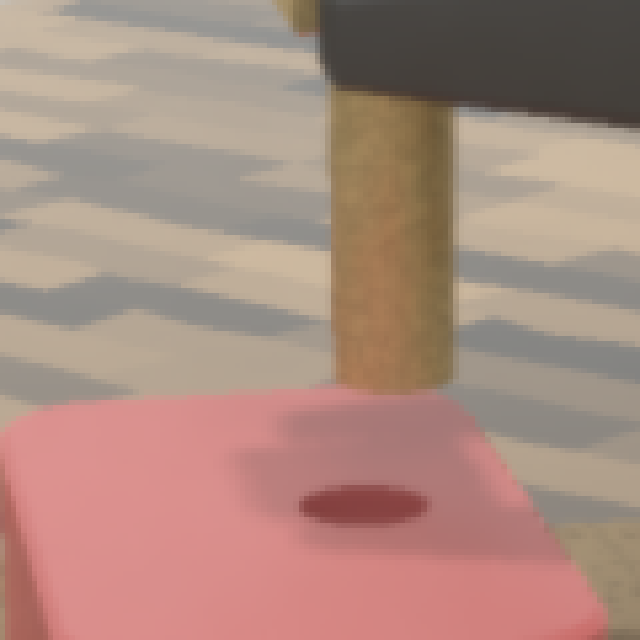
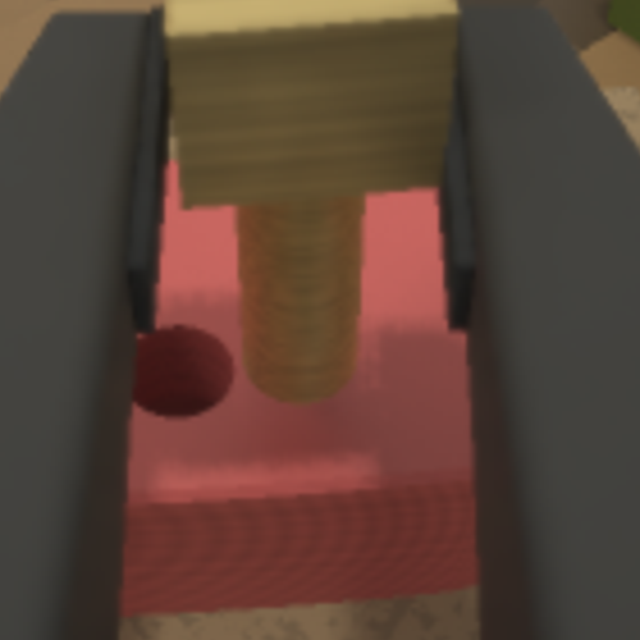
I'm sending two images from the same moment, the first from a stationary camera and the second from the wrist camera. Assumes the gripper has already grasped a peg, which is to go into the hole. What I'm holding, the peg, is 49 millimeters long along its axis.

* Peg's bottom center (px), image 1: [394, 375]
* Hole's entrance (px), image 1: [363, 505]
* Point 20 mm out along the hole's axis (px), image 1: [360, 270]
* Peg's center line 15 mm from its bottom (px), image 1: [392, 204]
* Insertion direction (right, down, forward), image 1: [0.06, 0.95, 0.29]
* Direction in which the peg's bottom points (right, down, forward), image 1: [0.07, 0.95, 0.32]
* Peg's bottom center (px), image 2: [300, 356]
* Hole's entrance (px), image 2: [177, 370]
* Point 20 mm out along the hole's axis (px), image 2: [170, 239]
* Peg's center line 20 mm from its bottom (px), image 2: [300, 213]
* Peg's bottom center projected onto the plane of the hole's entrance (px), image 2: [297, 403]
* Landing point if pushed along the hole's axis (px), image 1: [395, 462]
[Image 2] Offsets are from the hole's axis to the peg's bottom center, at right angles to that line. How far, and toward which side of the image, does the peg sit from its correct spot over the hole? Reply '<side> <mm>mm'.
right 11.3mm
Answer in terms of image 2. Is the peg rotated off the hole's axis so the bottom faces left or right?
Right
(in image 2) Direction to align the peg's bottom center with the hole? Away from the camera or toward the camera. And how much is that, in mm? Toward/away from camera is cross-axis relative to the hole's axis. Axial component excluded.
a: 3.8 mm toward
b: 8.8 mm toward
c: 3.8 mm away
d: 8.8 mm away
c
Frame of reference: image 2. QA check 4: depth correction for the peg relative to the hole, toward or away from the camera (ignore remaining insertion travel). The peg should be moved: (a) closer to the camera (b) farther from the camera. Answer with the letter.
b
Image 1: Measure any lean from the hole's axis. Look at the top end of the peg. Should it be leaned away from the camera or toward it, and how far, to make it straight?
Away from the camera, 2 degrees
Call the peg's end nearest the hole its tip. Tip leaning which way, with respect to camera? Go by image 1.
Away from the camera.
